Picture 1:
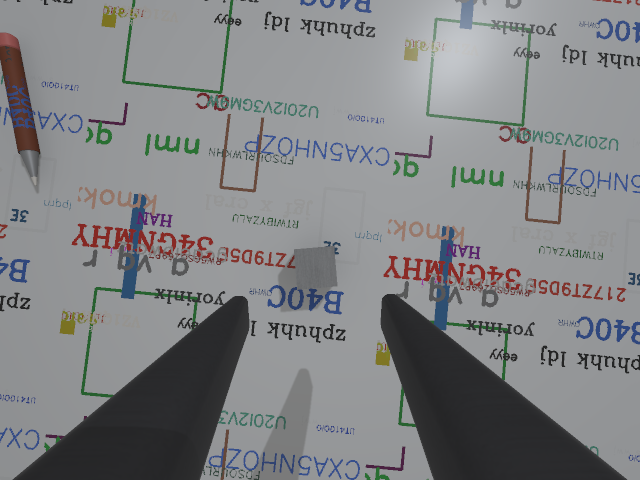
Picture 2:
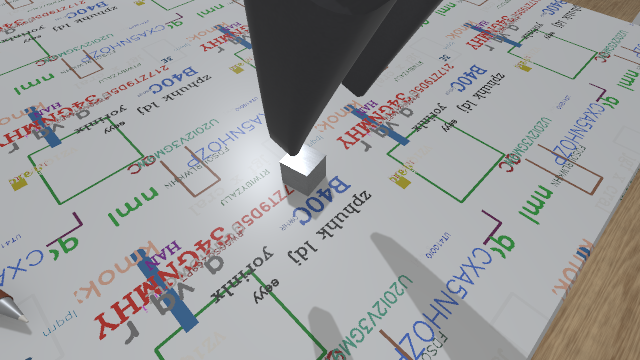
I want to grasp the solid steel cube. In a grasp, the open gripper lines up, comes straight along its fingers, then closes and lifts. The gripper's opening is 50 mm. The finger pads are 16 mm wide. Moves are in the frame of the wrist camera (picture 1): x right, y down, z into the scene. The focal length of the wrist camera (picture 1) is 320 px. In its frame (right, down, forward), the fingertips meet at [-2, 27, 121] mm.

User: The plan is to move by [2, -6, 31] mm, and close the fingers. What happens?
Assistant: The fingers miss it, and close on air.

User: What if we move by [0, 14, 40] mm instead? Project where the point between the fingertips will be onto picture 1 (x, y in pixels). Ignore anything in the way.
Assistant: [316, 321]

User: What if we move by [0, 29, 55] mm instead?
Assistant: [316, 342]

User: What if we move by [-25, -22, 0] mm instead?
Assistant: [247, 254]

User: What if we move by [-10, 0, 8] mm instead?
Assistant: [290, 307]
